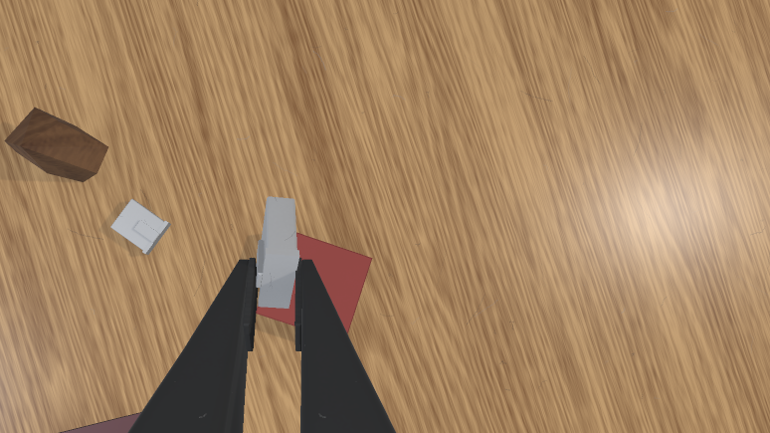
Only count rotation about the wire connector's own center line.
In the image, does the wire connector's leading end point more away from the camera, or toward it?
Away
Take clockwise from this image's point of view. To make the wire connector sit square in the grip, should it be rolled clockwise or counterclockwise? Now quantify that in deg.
9° counterclockwise
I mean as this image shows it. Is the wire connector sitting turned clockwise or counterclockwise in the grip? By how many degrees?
9° clockwise
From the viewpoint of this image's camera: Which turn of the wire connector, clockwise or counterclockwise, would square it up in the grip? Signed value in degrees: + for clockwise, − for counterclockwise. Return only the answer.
-9
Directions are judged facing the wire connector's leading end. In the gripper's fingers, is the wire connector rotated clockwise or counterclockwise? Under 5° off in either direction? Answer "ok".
Counterclockwise
